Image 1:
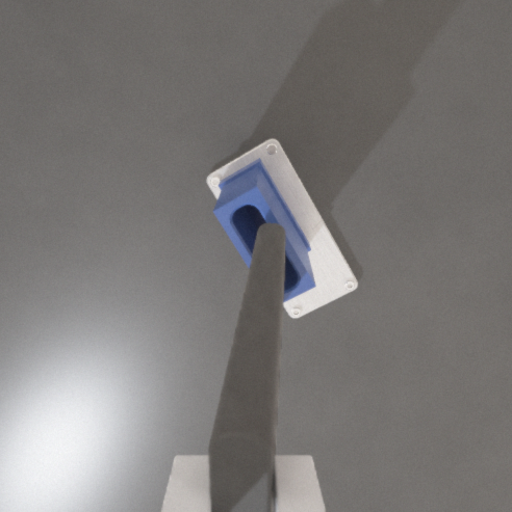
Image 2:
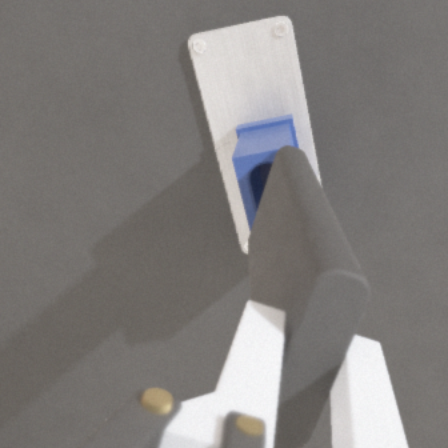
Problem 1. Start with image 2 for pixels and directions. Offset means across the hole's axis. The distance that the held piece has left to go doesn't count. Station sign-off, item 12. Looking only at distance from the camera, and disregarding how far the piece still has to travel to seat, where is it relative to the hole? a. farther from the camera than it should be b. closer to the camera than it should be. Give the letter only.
b
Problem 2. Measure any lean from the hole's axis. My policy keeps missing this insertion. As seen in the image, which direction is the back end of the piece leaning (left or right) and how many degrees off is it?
Right, 4 degrees
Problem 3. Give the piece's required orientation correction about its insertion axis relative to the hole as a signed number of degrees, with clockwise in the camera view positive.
-31°
